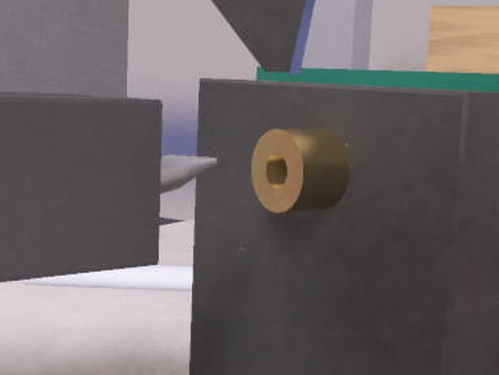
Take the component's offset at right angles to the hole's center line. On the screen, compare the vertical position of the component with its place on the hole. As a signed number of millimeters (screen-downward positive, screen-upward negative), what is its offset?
-2.0 mm

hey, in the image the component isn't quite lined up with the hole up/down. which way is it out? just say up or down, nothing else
up

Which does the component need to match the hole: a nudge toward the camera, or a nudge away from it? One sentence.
It needs a nudge away from the camera.

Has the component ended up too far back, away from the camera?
No

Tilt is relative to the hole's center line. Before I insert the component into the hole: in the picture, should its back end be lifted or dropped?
Lifted

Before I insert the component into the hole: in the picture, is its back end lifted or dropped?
Dropped

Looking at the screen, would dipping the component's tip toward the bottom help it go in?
Yes
